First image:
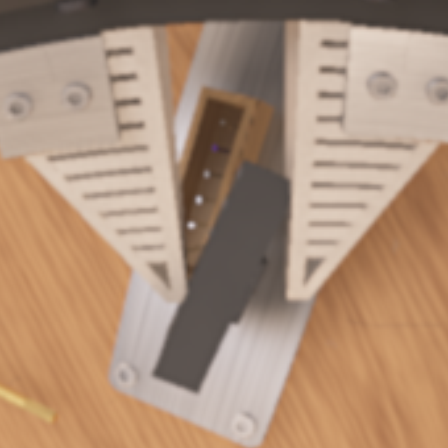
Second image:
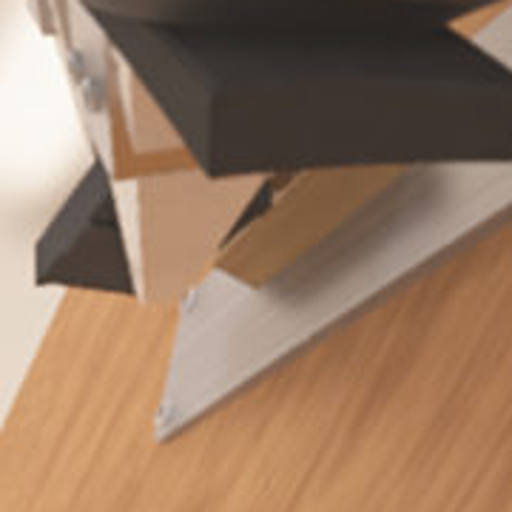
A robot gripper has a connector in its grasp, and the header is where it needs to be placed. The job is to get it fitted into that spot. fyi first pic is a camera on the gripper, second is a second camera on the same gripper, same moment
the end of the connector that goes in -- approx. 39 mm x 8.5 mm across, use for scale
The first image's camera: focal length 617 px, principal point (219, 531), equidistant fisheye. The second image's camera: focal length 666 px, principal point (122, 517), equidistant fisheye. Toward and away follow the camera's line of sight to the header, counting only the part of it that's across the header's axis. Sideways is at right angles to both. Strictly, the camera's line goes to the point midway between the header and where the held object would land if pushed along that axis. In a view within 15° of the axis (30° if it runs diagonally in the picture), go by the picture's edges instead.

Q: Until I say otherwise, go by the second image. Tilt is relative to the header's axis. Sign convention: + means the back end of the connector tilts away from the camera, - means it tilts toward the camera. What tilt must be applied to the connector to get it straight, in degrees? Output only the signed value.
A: +16
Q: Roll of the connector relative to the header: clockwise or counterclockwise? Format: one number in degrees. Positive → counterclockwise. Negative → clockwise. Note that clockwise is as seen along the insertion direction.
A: -7
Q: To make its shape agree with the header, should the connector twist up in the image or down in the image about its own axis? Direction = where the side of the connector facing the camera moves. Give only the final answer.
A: Up
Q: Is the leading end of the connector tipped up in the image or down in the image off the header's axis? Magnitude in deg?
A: 13 degrees up
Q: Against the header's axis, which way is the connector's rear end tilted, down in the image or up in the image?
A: Down
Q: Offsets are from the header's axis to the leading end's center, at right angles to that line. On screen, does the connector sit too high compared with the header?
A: No
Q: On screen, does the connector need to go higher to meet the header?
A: Yes
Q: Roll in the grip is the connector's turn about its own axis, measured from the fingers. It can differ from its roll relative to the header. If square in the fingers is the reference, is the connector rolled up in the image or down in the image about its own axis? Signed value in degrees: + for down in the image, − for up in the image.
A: 26
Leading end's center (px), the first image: (222, 254)
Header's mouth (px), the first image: (200, 186)
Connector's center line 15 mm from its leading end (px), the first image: (221, 269)
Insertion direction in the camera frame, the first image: [0.35, -0.47, 0.81]
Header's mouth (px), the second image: (278, 180)
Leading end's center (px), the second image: (206, 237)
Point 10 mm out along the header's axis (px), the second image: (233, 152)
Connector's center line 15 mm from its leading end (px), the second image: (130, 222)
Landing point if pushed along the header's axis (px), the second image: (237, 255)
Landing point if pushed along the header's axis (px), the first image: (234, 252)
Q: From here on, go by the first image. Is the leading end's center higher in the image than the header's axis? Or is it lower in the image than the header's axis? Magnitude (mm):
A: 14.6 mm lower
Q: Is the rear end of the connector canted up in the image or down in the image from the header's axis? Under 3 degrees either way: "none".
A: Down
